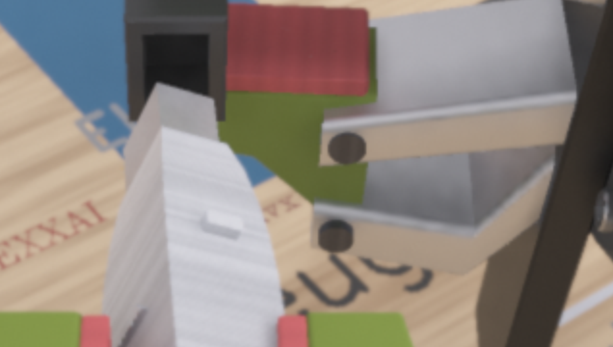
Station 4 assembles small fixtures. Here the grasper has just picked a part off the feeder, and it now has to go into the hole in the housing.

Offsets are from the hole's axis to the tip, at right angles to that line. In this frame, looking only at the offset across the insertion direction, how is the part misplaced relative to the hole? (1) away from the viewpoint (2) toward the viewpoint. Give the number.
1

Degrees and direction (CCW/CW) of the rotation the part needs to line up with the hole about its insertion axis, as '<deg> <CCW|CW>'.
23 CCW

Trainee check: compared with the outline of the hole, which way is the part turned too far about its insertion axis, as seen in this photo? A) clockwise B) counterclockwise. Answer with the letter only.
A

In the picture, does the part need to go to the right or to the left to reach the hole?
It needs to go to the right.

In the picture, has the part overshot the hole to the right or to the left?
It has overshot to the left.

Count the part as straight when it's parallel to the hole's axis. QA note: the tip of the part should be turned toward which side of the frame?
Right
